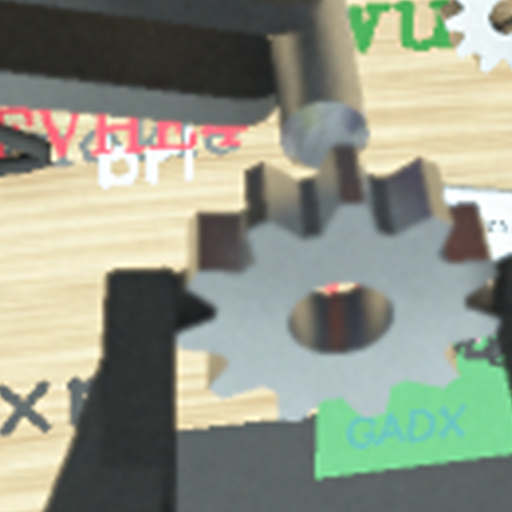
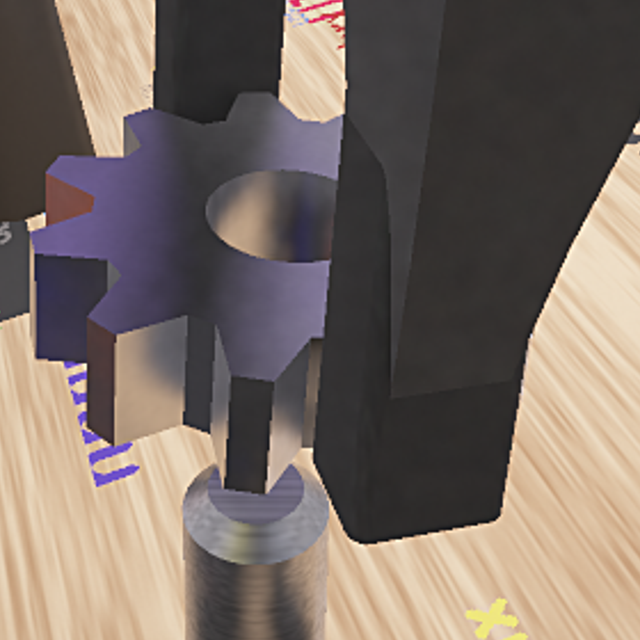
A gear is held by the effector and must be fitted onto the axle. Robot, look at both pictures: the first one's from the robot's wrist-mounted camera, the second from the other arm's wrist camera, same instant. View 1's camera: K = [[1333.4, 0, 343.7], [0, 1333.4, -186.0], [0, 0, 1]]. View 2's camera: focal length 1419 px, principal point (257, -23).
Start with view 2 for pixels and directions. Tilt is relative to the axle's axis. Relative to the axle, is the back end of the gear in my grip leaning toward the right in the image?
Yes
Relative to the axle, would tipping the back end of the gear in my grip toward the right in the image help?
No
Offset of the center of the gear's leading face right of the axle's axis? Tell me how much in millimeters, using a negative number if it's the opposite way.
2
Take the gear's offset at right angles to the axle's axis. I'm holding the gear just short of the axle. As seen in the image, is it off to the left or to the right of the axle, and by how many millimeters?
To the right, 2 mm
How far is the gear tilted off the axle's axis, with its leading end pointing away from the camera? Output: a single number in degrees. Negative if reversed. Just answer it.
-1.5
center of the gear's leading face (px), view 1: (333, 257)
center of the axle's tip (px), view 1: (326, 148)
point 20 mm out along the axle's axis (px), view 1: (344, 284)
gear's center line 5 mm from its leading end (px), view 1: (338, 297)
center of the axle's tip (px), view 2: (255, 487)
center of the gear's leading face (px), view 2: (282, 314)
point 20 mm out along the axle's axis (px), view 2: (256, 248)
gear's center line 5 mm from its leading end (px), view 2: (287, 250)
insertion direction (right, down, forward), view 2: [0.00, 0.91, 0.41]
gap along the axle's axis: 15 mm
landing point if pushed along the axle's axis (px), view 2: (280, 487)
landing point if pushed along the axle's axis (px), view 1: (321, 159)
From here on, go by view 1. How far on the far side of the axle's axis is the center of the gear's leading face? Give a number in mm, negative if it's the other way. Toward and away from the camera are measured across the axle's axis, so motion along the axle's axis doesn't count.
2
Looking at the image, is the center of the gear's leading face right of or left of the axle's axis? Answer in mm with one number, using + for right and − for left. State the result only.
-1
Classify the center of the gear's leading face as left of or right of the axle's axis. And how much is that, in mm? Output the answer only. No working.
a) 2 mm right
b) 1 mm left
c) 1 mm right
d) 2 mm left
b
